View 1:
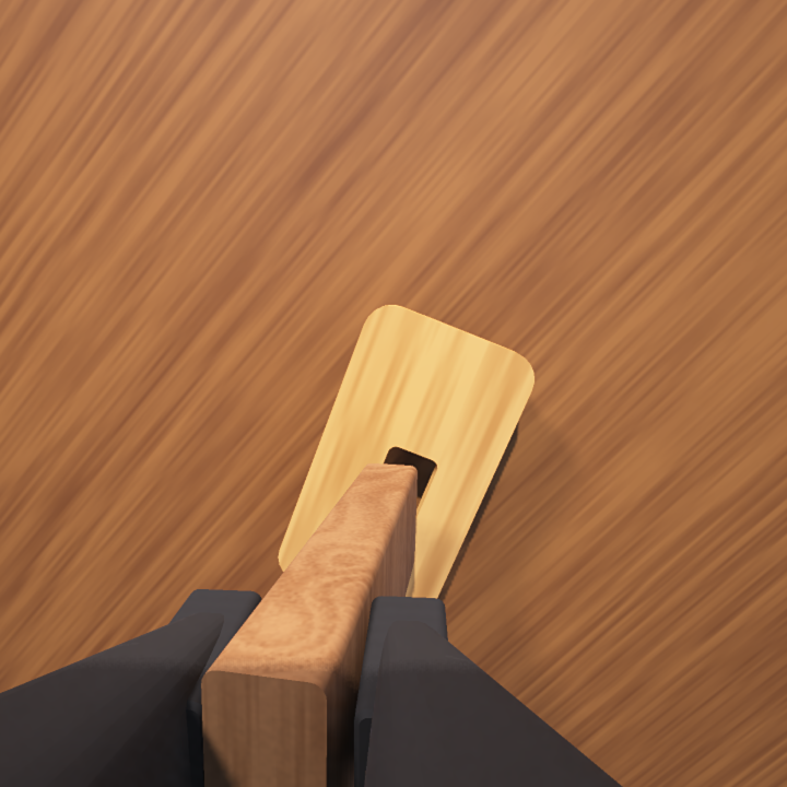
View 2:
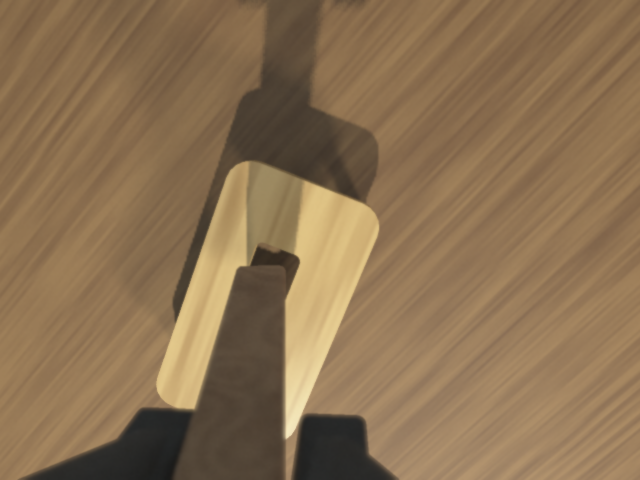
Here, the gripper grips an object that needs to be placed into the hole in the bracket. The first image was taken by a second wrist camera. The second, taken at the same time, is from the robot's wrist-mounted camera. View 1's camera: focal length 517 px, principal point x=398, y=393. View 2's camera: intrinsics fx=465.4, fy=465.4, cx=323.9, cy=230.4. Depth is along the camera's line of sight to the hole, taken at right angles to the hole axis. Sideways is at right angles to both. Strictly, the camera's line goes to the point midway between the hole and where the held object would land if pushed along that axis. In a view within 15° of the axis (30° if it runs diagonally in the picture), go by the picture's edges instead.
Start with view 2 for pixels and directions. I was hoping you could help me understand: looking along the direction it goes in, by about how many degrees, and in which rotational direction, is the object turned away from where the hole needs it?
20.3° counterclockwise
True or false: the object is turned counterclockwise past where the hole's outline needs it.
True
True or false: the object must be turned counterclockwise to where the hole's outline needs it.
False
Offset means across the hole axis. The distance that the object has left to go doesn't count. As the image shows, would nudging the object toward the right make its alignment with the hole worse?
Yes
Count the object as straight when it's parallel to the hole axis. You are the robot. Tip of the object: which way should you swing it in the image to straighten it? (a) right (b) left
a
